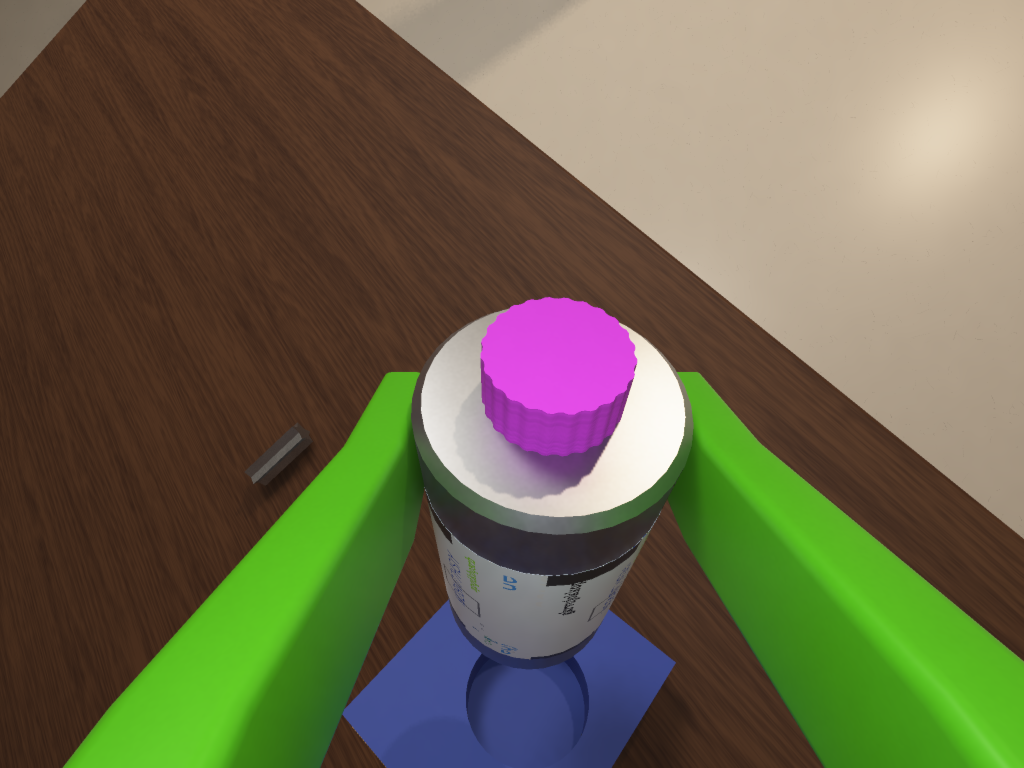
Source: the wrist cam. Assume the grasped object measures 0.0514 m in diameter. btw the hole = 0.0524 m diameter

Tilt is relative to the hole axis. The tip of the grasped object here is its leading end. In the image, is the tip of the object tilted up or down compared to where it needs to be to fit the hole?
up
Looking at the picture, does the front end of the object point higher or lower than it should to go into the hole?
higher
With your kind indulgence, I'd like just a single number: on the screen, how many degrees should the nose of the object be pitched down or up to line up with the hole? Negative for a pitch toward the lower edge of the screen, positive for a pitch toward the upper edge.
-5°
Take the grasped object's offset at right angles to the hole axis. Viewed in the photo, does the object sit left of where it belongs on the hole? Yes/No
Yes
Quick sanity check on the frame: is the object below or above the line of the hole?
Above
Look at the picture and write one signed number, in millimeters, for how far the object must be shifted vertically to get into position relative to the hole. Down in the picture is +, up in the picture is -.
+11.9 mm
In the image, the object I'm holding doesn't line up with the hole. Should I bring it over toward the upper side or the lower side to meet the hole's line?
lower
